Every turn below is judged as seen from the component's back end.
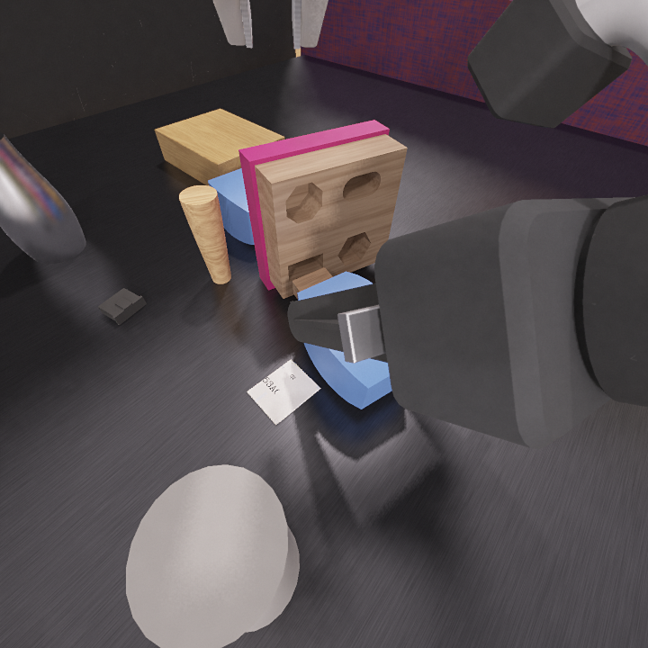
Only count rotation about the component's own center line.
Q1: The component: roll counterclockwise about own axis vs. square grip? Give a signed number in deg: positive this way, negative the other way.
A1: 16
